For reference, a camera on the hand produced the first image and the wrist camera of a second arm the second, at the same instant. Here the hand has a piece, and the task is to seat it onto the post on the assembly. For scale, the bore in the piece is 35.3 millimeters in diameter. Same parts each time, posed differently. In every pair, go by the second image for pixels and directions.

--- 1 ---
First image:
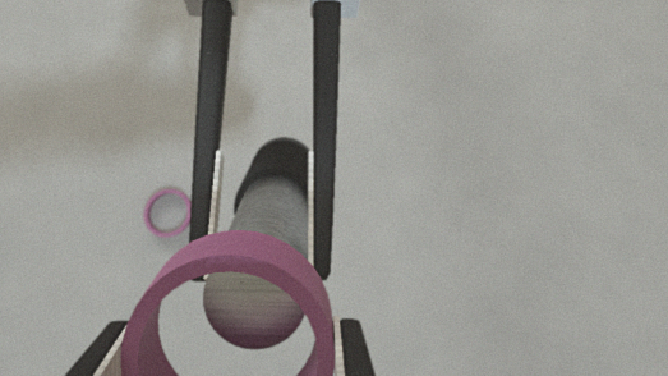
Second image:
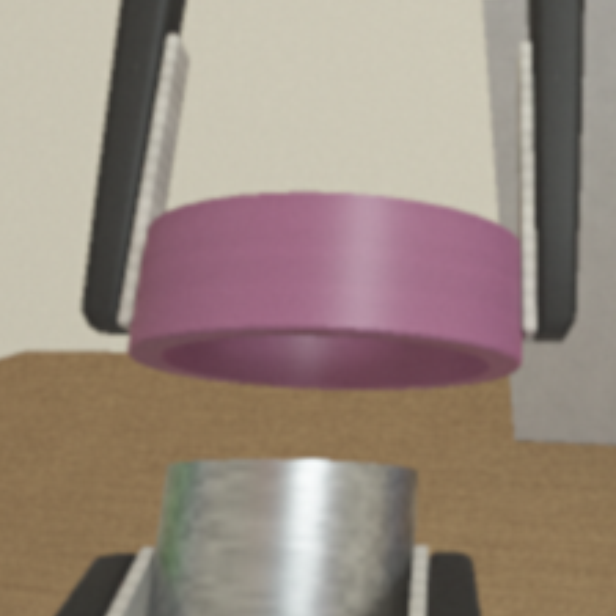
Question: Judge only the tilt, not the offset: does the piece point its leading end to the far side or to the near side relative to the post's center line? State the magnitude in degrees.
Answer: 0°
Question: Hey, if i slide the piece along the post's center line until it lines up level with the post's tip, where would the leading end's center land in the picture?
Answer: (320, 469)
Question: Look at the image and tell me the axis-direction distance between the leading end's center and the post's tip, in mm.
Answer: 10.1

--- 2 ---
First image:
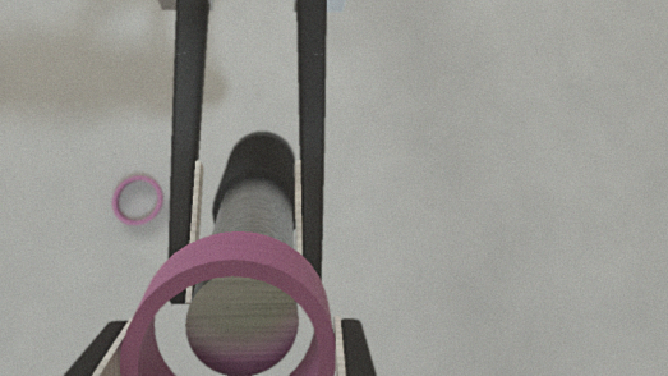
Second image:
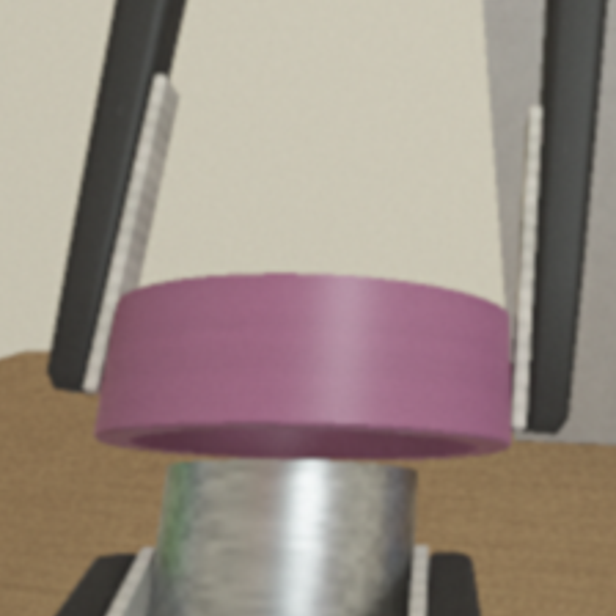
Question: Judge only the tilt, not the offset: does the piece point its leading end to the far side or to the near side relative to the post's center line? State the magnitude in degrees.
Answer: 0°
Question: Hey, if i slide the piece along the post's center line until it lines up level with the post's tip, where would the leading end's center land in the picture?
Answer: (305, 468)
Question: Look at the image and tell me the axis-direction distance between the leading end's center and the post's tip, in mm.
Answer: 2.0
